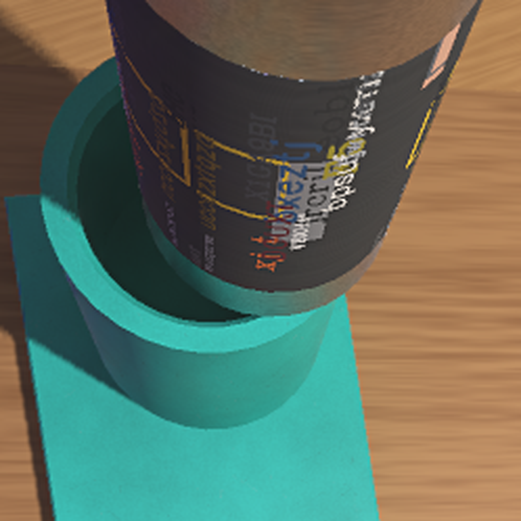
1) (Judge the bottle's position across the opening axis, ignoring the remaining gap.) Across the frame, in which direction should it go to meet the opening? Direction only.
left
